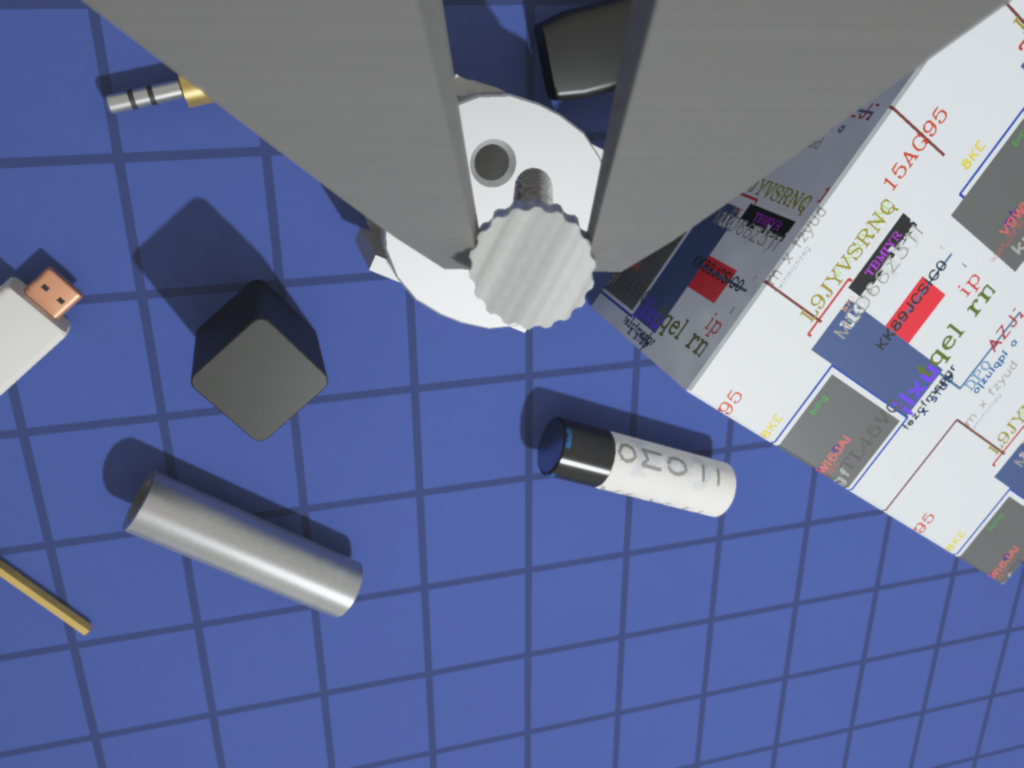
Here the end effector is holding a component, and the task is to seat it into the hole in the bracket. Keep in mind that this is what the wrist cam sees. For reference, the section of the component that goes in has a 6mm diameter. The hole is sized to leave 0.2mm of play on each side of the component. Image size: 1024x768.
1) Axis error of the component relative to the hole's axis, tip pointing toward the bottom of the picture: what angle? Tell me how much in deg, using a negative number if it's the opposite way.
-1

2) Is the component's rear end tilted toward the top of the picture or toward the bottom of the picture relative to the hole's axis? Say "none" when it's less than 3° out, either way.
none

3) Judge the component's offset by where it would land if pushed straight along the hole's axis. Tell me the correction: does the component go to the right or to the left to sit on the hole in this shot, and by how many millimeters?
To the left, 1 millimeter

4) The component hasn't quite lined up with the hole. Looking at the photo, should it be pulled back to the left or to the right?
It should be pulled back to the left.

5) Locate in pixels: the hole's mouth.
(493, 163)

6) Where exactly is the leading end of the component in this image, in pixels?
(533, 186)

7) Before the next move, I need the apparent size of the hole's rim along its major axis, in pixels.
37 px

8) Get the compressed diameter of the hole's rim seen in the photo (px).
35 px

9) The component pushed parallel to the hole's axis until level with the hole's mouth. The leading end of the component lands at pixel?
(496, 162)
